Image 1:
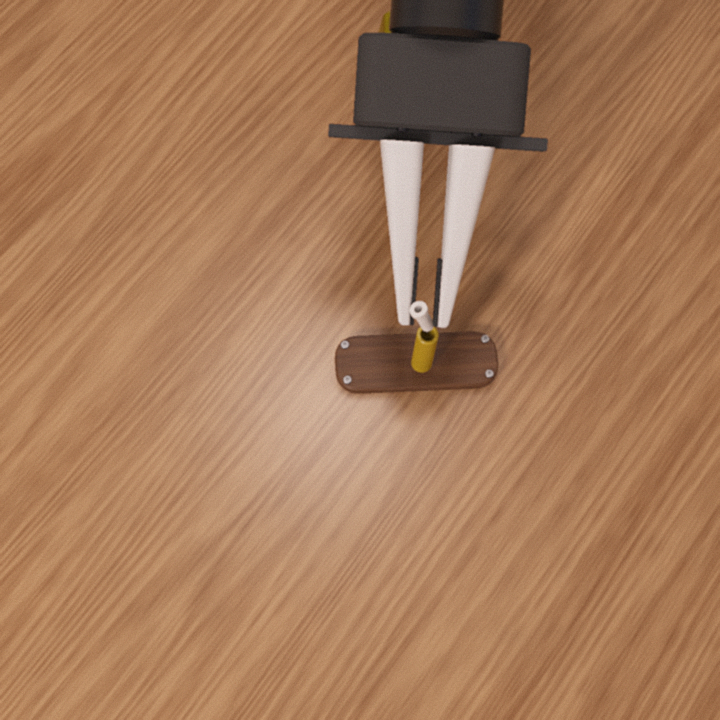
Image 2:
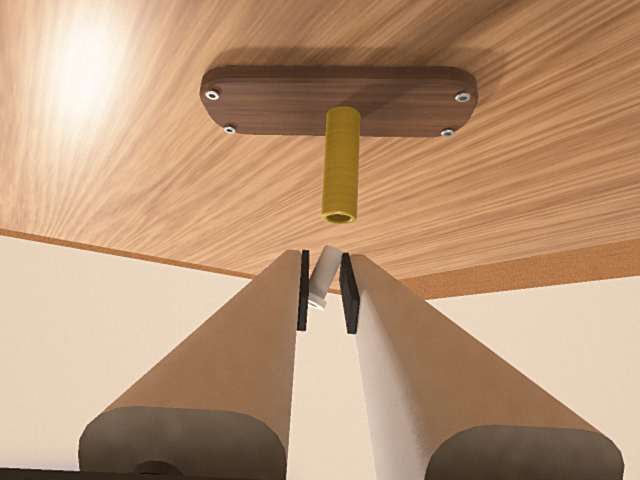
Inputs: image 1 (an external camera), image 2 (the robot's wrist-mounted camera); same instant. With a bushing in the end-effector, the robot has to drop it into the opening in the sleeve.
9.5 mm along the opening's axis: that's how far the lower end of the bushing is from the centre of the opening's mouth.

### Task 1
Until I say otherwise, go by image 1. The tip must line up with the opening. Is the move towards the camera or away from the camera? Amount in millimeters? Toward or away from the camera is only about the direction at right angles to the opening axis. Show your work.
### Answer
Image 1: tip at (427, 325), opening at (427, 334)
Image 2: tip at (334, 250), opening at (338, 218)
Let g be the gap along the axis, d the offset away from image 1's camera, and s the offset to the right in image 1
s ≈ -0.9 mm
In image 1 it looks 3.9 mm out along the axis: 0.44 g + 0.9 d = 3.9
In image 2 it looks 9.0 mm out along the axis: 0.94 g - 0.32 d + 0.08 s = 9.0
Solving: g = 9.5 mm, d = -0.3 mm
=> 0.3 mm away
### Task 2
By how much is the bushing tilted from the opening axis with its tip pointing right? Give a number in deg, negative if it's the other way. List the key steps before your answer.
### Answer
Tip at (427, 325)
10 mm back along its center line: (422, 315)
If it were straight, that would be at (429, 316)
The difference has a component of 7.6 px left
At about 2.14 px/mm, that's 7.6 / 2.14 = 3.6 mm
Its tail end leans asin(3.6 / 10) = 21° that way, so its tip points right
=> 21
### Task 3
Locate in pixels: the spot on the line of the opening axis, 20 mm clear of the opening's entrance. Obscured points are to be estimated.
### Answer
(431, 315)
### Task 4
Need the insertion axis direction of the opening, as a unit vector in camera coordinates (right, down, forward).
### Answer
[-0.05, 0.41, 0.91]
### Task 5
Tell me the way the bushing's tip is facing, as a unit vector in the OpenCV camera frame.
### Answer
[0.31, 0.43, 0.84]
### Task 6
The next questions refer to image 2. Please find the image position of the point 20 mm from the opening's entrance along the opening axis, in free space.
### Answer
(335, 287)
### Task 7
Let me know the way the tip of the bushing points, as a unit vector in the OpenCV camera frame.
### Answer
[0.40, -0.86, 0.30]
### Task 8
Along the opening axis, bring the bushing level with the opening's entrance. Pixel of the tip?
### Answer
(335, 218)
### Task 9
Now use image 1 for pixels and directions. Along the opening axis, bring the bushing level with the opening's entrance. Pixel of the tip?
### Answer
(425, 334)
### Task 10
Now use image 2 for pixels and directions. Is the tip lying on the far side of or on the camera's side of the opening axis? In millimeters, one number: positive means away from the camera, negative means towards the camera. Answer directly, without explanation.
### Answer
0.1
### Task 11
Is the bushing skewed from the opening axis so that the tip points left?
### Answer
No
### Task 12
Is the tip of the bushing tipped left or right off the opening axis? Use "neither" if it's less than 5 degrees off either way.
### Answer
Right
